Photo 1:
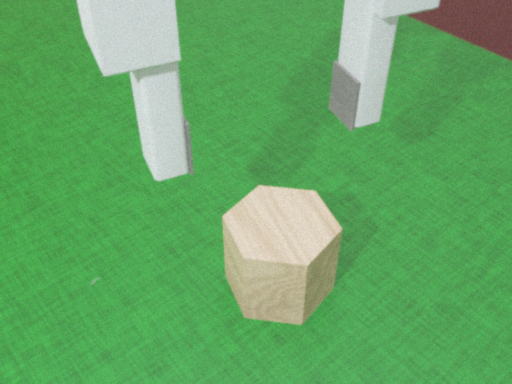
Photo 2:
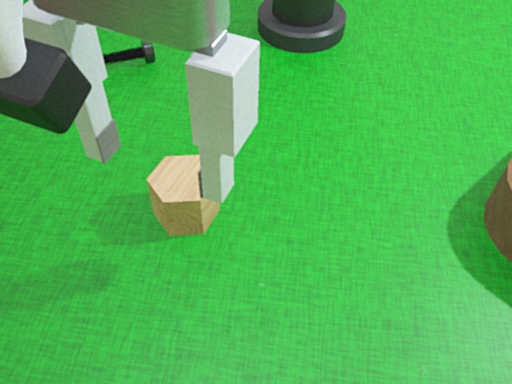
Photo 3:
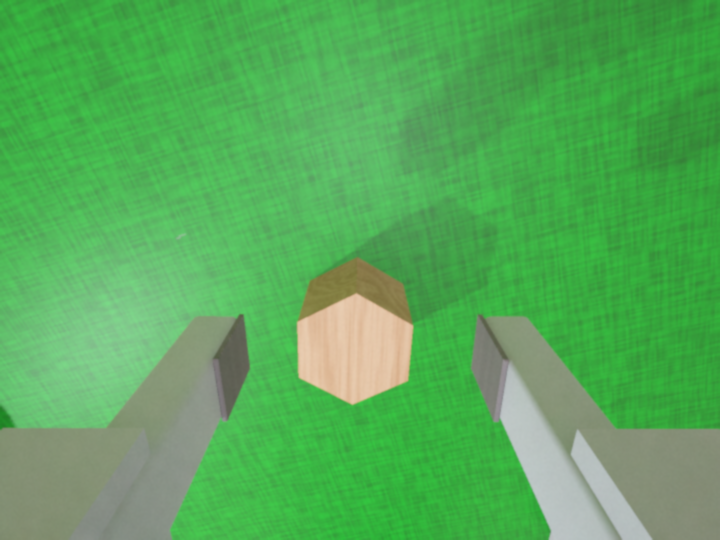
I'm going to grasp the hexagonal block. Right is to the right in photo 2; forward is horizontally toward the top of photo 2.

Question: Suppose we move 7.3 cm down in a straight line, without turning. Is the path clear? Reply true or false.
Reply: false
